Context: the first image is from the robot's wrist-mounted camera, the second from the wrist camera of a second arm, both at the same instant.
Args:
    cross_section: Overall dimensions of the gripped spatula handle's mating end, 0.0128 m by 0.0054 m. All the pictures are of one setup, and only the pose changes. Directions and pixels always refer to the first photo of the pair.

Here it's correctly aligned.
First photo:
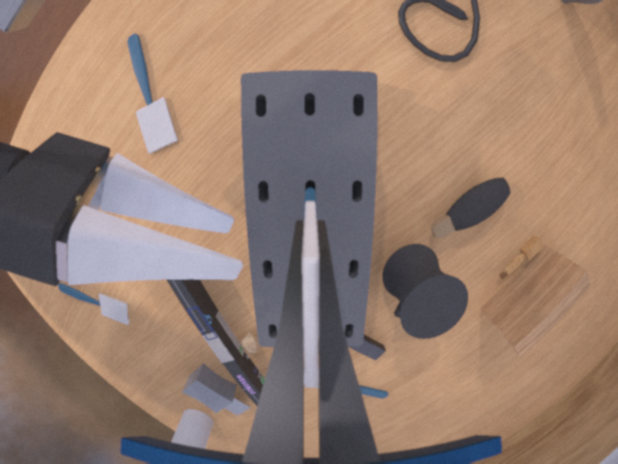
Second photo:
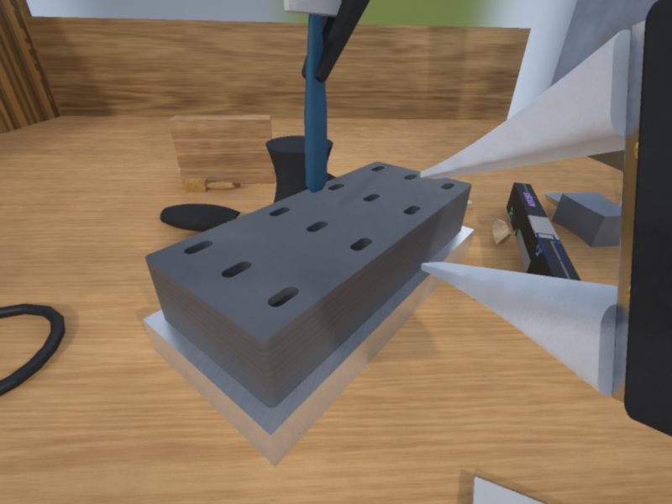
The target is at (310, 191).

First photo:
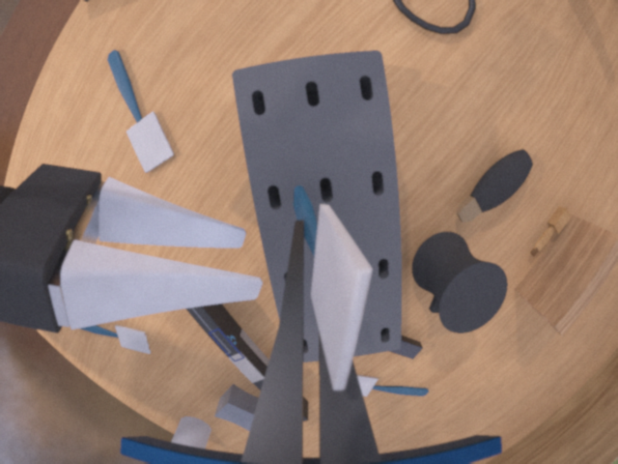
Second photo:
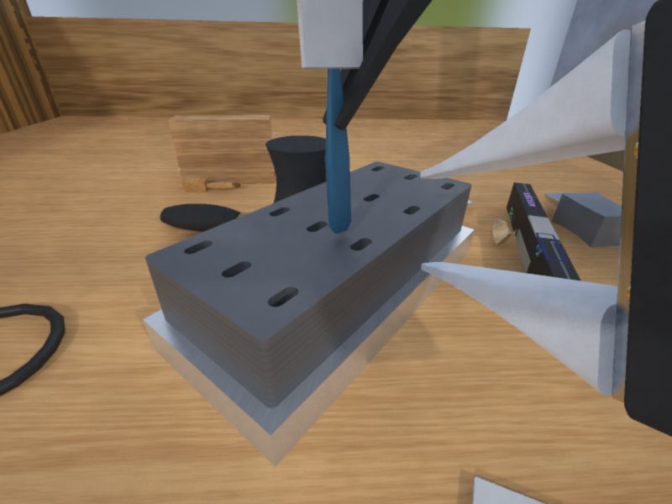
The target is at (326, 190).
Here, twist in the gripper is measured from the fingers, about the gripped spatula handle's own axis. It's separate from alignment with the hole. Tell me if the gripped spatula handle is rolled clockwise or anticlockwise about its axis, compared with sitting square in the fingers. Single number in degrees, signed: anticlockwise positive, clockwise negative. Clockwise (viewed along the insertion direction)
-5
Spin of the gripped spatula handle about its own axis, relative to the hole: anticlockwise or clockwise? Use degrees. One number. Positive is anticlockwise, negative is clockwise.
-13
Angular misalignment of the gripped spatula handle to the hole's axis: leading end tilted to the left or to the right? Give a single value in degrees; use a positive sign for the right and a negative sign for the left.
-7
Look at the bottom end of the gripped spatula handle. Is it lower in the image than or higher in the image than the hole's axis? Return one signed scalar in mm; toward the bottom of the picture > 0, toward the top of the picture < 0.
+3
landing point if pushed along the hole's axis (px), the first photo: (298, 194)

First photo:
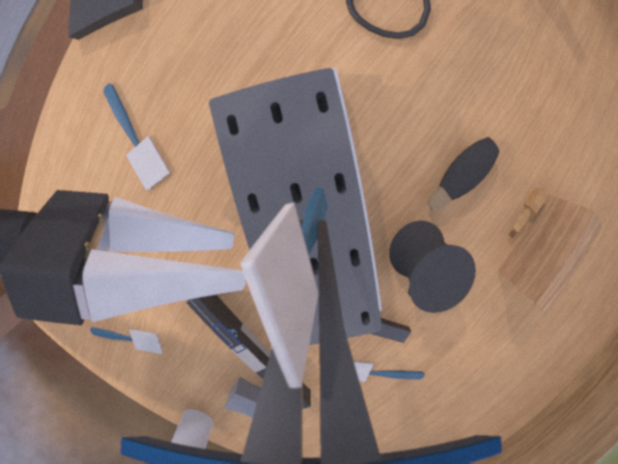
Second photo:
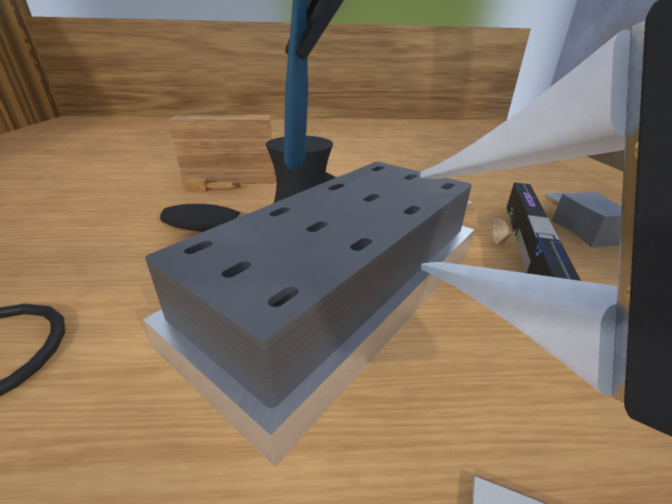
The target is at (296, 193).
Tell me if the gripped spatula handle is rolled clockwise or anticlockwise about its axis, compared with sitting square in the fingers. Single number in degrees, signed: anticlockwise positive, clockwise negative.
+14
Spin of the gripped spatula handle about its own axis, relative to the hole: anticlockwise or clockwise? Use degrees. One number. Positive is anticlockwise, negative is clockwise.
+1
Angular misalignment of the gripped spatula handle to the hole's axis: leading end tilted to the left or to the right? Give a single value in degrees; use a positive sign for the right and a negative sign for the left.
+6
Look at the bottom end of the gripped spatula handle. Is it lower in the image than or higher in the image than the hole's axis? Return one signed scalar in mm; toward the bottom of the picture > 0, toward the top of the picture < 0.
-3
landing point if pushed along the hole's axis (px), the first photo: (319, 188)

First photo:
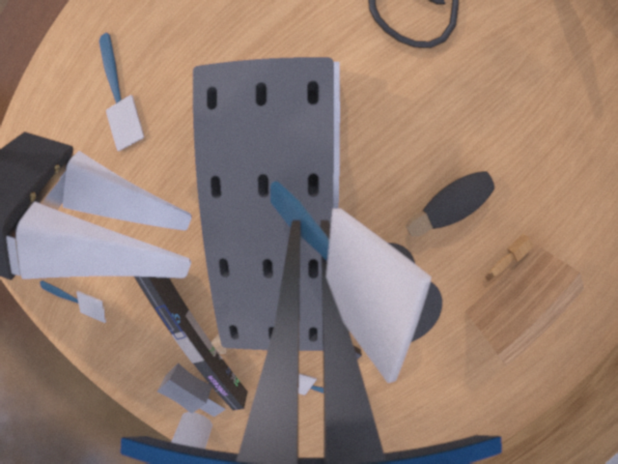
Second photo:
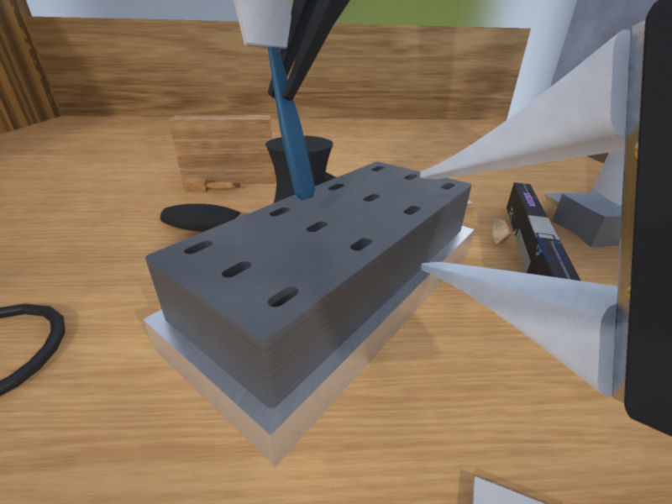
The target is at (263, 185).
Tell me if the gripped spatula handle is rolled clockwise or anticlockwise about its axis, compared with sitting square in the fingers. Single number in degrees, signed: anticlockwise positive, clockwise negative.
-4
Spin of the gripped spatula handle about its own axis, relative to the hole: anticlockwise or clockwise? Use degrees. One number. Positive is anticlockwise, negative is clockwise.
-2
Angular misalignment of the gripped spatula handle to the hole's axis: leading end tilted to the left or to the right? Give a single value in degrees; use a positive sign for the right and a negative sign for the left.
-21
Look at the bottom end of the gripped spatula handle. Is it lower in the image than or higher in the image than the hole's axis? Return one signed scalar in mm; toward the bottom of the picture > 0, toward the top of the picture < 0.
+1
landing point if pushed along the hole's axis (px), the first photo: (276, 186)
